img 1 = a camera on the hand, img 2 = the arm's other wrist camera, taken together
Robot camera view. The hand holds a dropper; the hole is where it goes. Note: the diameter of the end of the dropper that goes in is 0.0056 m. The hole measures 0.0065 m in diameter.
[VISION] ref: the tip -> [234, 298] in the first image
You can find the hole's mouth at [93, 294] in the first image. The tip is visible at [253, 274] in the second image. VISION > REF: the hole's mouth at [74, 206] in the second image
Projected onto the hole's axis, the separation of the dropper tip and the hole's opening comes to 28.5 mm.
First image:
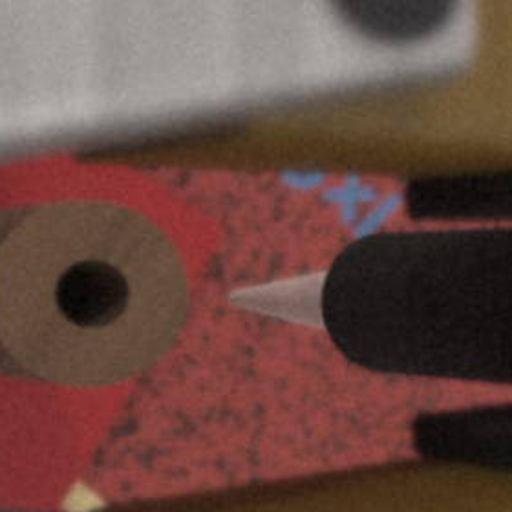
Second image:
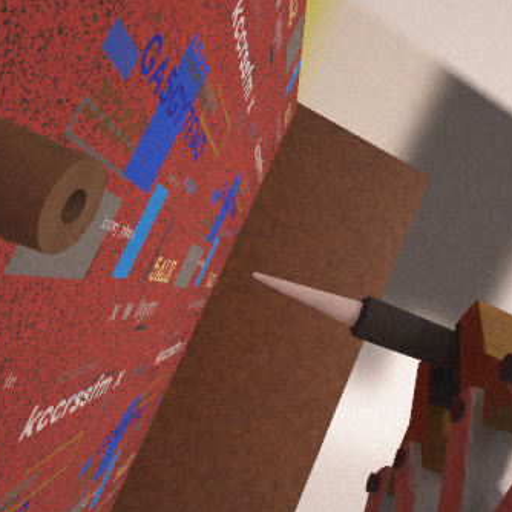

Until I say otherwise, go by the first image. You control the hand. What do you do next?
It's lined up and straight, so slide it straight in.
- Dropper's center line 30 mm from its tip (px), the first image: [454, 304]
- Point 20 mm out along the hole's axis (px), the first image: [184, 296]
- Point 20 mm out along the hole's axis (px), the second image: [205, 257]
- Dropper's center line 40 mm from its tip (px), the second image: [433, 343]
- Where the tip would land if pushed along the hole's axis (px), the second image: [75, 206]
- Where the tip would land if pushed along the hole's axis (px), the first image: [96, 294]
